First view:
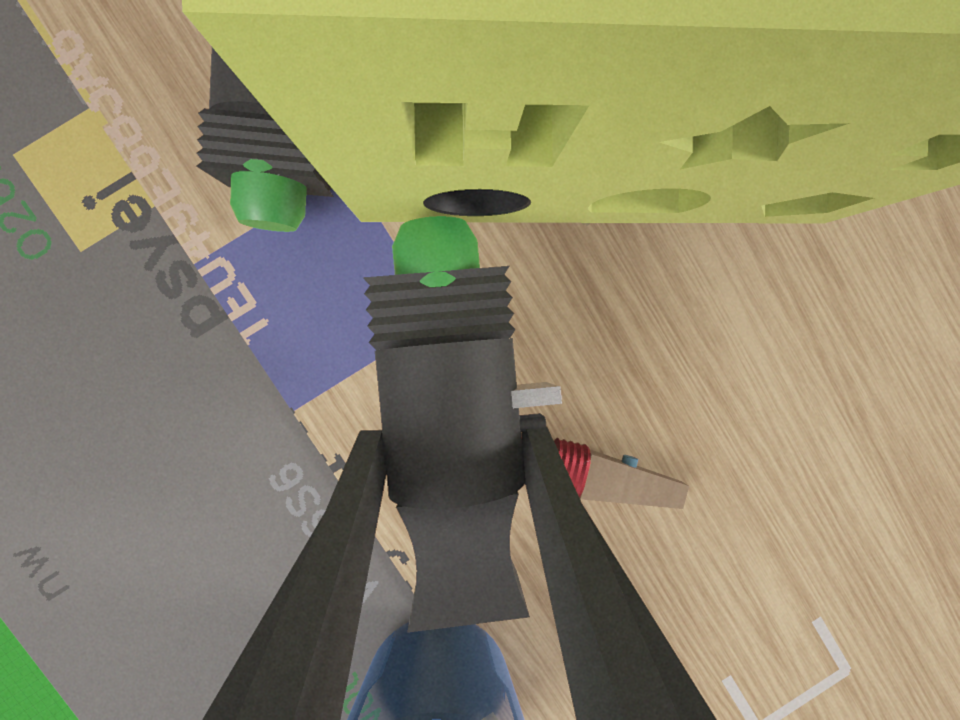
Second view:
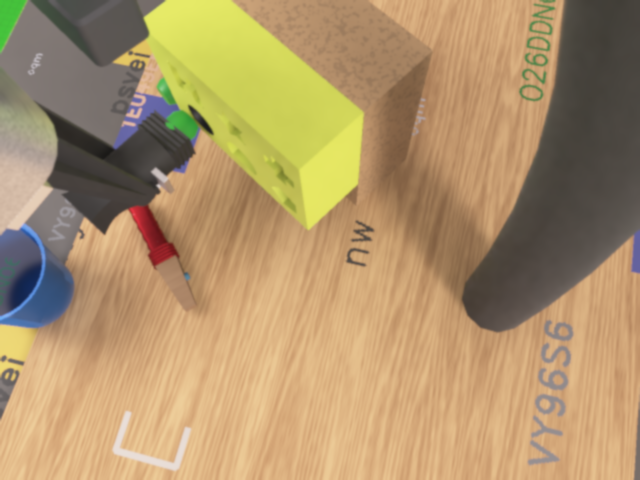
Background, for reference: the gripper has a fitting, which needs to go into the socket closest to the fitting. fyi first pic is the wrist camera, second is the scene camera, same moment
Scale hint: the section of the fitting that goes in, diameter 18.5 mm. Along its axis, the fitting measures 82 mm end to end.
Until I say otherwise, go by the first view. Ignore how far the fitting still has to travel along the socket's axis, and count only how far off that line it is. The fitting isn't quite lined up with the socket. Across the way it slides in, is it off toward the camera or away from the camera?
away
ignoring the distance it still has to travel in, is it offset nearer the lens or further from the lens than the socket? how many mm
further from the lens, 7 mm
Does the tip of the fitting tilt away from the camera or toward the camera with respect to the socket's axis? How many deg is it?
Away, 2°
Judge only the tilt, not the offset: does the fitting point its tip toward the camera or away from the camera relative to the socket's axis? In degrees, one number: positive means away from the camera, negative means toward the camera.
2
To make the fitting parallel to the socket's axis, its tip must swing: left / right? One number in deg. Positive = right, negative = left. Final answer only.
4
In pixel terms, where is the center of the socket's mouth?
(477, 204)
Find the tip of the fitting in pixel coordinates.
(433, 225)
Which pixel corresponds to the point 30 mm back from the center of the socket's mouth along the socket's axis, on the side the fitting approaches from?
(478, 350)
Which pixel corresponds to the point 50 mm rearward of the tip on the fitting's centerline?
(454, 454)
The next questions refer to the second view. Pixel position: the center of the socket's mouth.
(200, 120)
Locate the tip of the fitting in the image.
(189, 119)
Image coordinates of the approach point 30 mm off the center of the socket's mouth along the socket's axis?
(161, 153)
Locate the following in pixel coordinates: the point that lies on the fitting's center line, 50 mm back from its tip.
(126, 176)
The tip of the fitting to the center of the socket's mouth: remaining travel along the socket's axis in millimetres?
3 mm
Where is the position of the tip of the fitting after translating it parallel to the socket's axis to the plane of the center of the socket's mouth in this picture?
(193, 116)
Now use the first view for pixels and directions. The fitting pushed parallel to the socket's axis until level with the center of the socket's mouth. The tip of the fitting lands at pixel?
(433, 211)
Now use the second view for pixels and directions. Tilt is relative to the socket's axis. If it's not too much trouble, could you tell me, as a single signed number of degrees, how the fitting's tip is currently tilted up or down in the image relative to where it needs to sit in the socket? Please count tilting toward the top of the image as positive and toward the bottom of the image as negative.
+2°
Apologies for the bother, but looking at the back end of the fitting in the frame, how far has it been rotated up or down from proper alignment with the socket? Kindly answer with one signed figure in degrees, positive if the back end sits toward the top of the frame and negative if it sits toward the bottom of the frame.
-2°
